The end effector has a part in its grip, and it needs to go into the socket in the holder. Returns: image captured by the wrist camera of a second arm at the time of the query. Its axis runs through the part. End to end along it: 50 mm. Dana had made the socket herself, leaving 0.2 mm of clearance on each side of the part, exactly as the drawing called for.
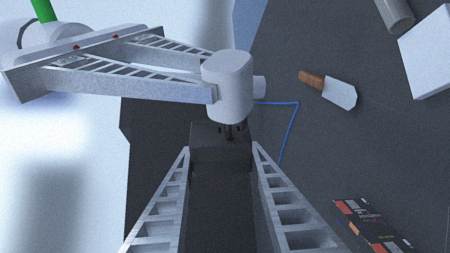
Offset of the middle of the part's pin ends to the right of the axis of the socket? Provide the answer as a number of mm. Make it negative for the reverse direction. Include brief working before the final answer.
Leading end at (232, 130), socket at (229, 133)
Gap along the axis ≈ 1.3 mm
Pushed straight in, it lands at (232, 132)
Its miss has a component of 3.1 px right
Scale that way ≈ 1.52 px/mm
Offset = 3.1 / 1.52 = 2.0 mm
Answer: 2.0
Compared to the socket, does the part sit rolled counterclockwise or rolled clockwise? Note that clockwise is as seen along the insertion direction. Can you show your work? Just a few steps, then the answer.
Across its leading end, its midline runs from (223, 127) to (242, 133)
Matched to the socket, that would run from (221, 131) to (243, 129)
So it's rolled about 32° clockwise
Answer: Clockwise
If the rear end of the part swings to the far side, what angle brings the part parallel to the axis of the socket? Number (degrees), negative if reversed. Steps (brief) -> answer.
If it were straight, the part would be seen about 57° from end-on
It's seen about 48° from end-on
Its rear end leans 57 - 48 = 9° to the near side, so its leading end points to the far side
Answer: 9
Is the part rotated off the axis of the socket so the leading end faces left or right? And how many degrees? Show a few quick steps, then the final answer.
Leading end at (232, 130)
50 mm back along its center line: (226, 60)
If it were straight, that would be at (229, 55)
The difference has a component of 2.9 px left
At about 1.83 px/mm, that's 2.9 / 1.83 = 1.6 mm
Its rear end leans asin(1.6 / 50) = 2° that way, so its leading end points right
Answer: 2° right
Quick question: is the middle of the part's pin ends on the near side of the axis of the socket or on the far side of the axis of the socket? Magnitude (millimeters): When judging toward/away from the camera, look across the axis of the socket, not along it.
1.4 mm to the far side
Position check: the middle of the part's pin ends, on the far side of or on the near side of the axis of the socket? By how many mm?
1.4 mm to the far side
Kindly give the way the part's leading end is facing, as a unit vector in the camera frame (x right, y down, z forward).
[0.08, 0.75, 0.65]
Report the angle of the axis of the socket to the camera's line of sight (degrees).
56
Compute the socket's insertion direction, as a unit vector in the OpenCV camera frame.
[0.05, 0.85, 0.53]
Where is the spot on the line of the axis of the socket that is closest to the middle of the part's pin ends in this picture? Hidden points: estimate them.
(229, 131)
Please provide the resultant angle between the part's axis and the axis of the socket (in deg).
9
